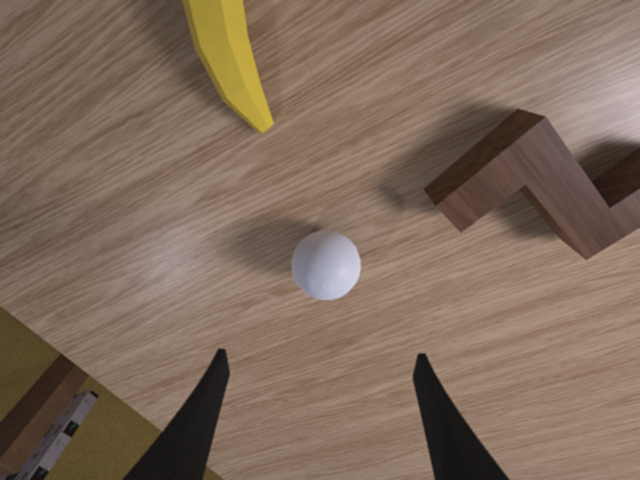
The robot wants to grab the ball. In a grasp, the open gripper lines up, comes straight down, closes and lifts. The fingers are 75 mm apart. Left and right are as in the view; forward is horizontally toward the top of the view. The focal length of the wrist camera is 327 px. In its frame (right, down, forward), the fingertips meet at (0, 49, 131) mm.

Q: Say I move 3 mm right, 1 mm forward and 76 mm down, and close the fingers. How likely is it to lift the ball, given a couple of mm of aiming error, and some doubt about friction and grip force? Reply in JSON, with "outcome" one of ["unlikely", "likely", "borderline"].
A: {"outcome": "unlikely"}

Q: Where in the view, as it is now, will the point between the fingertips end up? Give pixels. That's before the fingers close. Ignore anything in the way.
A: (328, 258)

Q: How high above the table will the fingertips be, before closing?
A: 40 mm
